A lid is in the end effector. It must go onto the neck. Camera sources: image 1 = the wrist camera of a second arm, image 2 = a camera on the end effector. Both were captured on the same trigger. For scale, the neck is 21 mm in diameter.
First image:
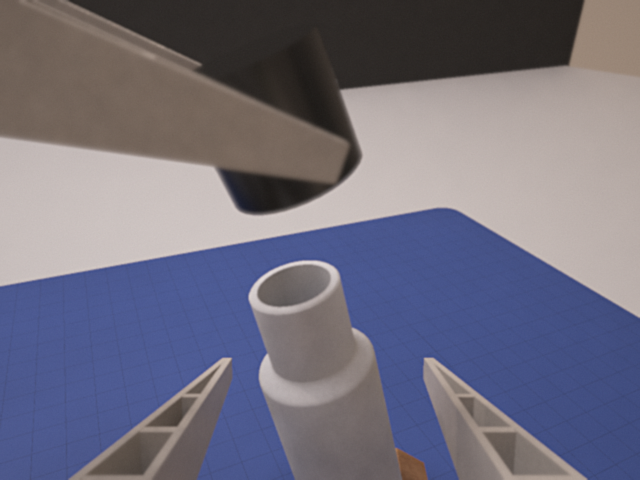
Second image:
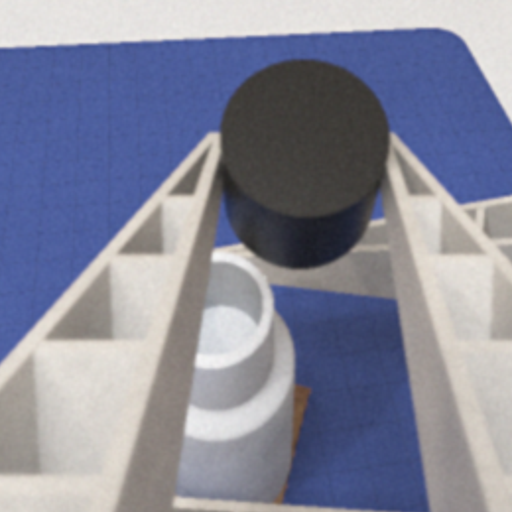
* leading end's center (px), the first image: (297, 177)
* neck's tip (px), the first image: (293, 284)
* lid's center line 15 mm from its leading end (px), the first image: (262, 96)
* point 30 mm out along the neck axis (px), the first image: (257, 158)
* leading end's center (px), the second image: (299, 194)
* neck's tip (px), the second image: (214, 306)
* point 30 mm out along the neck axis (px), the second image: (205, 217)
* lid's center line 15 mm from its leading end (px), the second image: (303, 153)
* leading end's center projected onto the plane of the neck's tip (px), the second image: (296, 280)
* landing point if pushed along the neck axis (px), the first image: (331, 310)
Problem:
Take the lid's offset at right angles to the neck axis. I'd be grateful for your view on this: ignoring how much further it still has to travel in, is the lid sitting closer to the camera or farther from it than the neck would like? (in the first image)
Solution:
closer
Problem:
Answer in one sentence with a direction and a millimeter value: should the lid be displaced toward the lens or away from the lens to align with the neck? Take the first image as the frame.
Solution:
It should be displaced 13.9 mm away from the lens.
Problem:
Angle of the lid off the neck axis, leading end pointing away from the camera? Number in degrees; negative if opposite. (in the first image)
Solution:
2
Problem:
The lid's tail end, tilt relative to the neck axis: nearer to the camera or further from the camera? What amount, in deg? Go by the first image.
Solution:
2° nearer
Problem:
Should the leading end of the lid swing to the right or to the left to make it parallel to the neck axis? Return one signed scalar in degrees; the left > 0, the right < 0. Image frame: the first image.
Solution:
9
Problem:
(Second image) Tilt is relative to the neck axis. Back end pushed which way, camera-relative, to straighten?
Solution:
Away from the camera.
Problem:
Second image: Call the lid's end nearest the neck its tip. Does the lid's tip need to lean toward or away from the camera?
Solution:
It needs to lean toward the camera.
